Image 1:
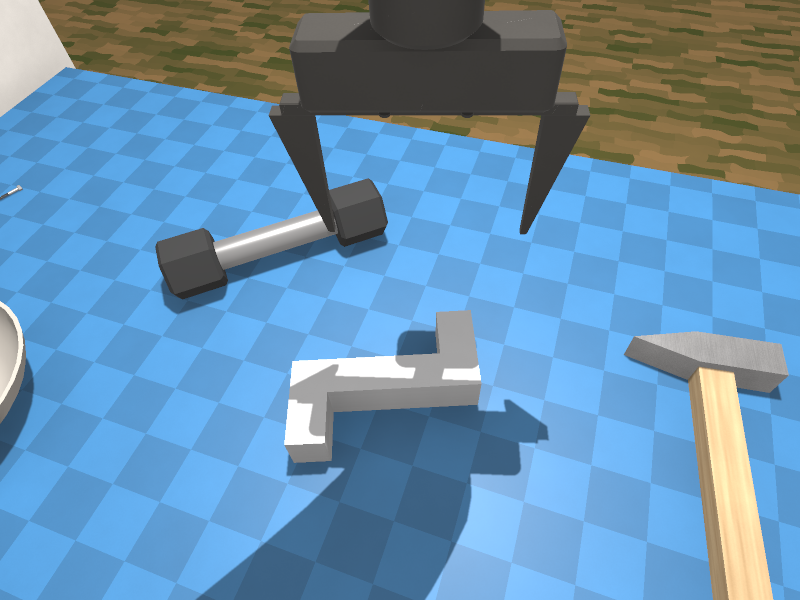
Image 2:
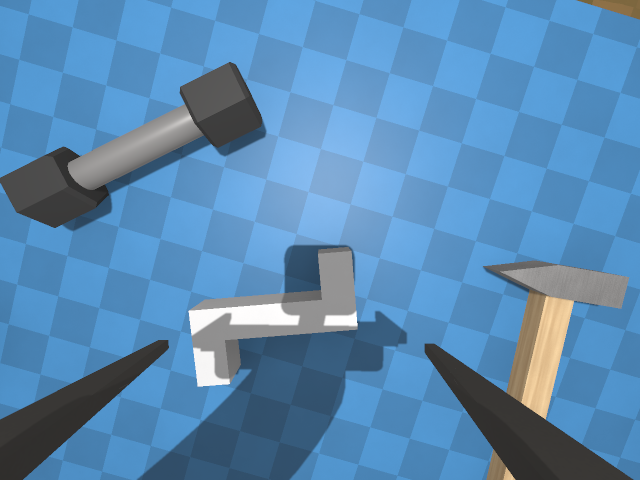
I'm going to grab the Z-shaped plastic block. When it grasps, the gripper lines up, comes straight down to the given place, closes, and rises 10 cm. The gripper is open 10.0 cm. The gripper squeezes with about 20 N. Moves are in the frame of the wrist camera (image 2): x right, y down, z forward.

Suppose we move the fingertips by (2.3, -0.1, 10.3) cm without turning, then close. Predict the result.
The fingers miss it, and close on air.

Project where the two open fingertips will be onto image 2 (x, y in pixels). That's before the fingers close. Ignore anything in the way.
(271, 293) and (406, 295)

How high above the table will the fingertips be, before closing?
3.4 cm
